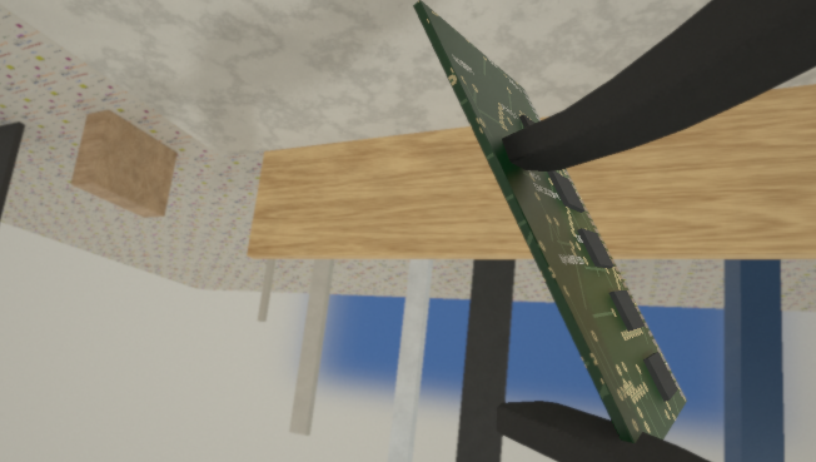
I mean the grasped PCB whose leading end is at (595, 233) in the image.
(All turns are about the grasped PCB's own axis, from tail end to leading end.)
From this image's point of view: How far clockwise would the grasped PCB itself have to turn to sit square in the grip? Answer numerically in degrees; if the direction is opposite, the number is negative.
26
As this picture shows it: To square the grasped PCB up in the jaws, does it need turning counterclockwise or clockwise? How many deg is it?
Clockwise, 26°
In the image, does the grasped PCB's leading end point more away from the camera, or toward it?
Away
